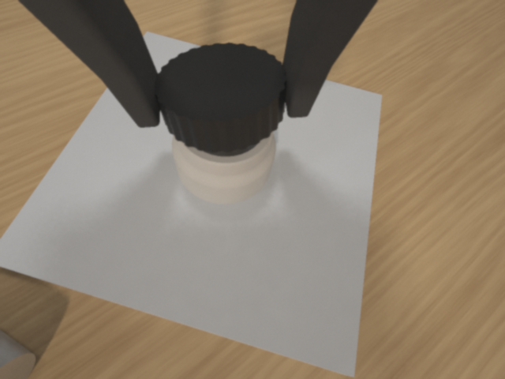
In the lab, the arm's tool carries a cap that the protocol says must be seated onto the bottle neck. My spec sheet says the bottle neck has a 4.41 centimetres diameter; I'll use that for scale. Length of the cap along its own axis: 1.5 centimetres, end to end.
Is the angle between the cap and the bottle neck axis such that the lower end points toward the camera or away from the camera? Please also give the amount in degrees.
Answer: toward, 9.4°
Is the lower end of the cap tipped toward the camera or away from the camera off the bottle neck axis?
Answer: toward
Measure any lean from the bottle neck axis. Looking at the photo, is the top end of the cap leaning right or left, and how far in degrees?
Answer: Left, 6.9°
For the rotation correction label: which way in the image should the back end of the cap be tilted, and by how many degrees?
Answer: Right, 6.9°
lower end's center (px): x=224, y=108
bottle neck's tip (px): x=225, y=122
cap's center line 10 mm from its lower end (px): x=221, y=87
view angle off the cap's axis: 51.6°
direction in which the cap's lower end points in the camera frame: [0.04, 0.59, 0.81]
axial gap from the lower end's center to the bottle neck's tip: 9.1 mm
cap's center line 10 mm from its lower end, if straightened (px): x=224, y=90
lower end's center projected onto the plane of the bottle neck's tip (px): x=224, y=122
